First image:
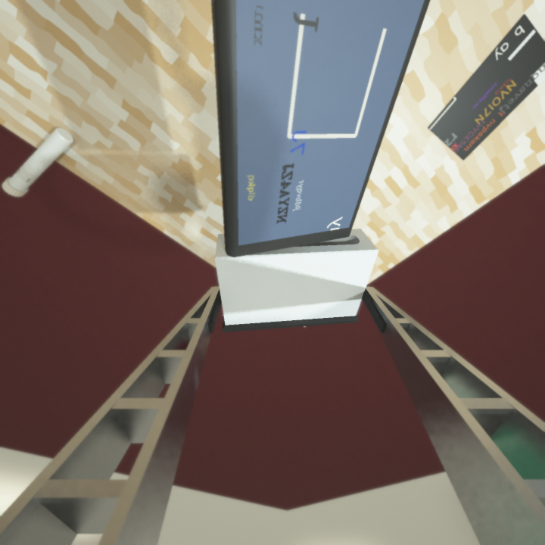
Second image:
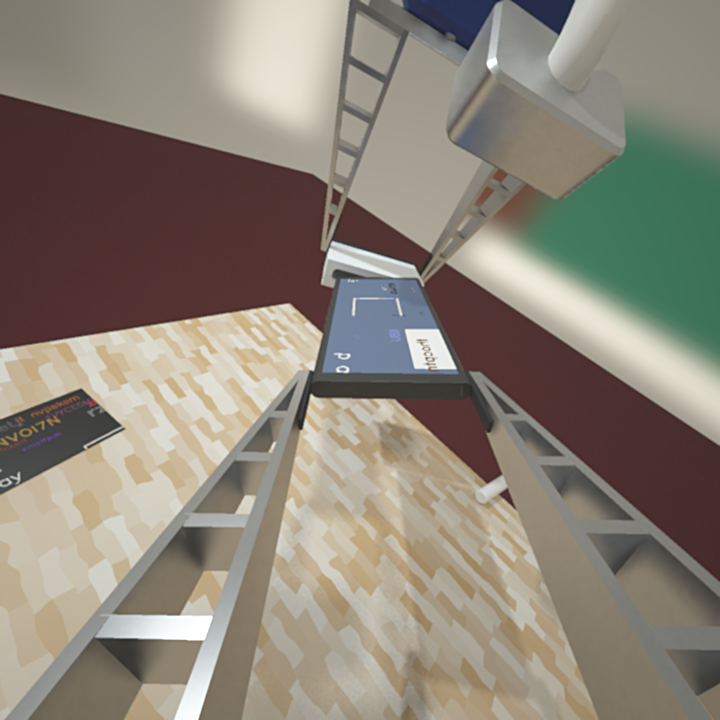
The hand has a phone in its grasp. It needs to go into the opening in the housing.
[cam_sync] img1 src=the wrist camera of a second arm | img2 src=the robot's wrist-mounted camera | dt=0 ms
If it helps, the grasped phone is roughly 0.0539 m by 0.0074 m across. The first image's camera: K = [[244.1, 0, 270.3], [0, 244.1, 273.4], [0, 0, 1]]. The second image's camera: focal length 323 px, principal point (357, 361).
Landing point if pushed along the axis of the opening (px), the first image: (291, 245)
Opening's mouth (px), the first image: (295, 241)
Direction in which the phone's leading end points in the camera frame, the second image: [0.01, -0.52, 0.85]
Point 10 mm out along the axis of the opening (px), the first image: (297, 219)
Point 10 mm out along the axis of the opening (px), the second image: (374, 291)
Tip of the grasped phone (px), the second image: (377, 282)
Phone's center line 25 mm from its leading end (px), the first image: (302, 178)
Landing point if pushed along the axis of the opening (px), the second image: (377, 281)
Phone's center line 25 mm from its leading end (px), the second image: (379, 296)
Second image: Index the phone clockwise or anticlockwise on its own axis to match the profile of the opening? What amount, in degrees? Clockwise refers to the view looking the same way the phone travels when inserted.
16° clockwise
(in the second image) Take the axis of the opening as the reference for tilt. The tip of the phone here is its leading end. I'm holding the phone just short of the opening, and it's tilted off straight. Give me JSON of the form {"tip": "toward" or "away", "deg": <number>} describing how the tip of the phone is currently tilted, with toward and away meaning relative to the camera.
{"tip": "away", "deg": 4}
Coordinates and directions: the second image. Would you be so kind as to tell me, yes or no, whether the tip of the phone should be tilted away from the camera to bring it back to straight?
No
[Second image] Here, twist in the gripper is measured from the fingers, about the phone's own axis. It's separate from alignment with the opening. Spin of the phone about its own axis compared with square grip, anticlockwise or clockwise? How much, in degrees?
0°
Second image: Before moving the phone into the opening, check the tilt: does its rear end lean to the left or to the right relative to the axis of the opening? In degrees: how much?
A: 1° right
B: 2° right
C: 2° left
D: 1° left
C
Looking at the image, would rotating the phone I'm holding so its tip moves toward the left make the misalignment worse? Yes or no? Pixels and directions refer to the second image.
No
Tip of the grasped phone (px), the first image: (292, 241)
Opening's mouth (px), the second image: (373, 285)
